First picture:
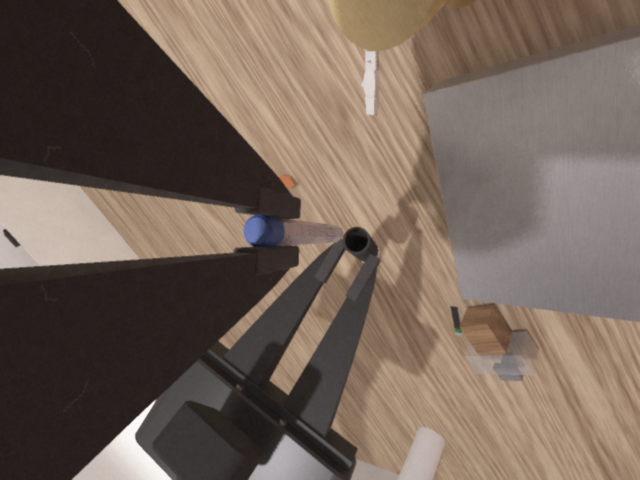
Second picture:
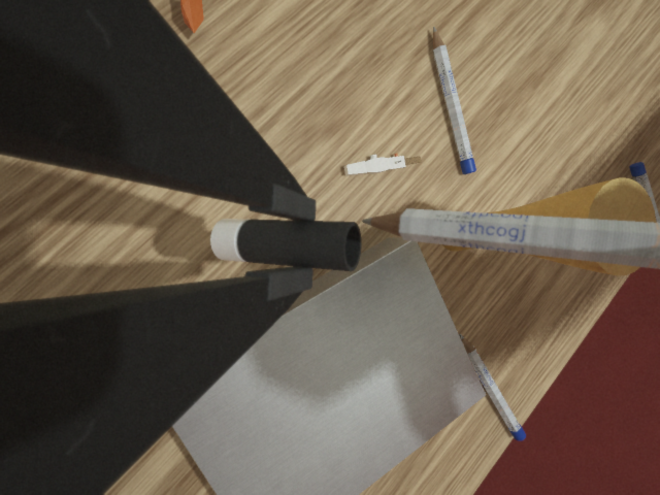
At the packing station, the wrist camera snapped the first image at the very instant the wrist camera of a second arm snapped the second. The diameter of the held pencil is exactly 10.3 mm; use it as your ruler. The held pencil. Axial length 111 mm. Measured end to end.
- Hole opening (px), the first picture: [356, 240]
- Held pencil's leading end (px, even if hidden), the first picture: [342, 233]
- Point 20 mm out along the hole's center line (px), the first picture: [350, 234]
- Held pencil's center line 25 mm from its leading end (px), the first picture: [331, 233]
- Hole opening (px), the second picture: [353, 246]
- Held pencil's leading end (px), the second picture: [362, 220]
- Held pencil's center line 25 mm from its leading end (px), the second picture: [432, 226]
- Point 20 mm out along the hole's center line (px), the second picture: [408, 249]
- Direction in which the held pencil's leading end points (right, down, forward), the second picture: [-0.82, -0.12, 0.57]
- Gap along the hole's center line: 3 mm
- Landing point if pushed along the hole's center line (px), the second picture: [353, 220]
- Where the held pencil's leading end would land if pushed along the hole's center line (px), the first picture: [343, 234]
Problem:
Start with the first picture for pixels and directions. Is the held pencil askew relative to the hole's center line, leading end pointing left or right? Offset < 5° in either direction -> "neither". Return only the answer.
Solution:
neither
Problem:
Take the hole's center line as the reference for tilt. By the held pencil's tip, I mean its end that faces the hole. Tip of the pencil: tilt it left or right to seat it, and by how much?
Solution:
Left by 2°
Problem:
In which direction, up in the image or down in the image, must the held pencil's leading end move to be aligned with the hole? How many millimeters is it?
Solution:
4 mm down
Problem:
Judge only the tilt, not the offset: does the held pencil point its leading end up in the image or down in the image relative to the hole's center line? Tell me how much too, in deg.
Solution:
11° up
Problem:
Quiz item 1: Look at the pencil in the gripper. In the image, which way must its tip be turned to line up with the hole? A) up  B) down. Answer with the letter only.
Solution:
B
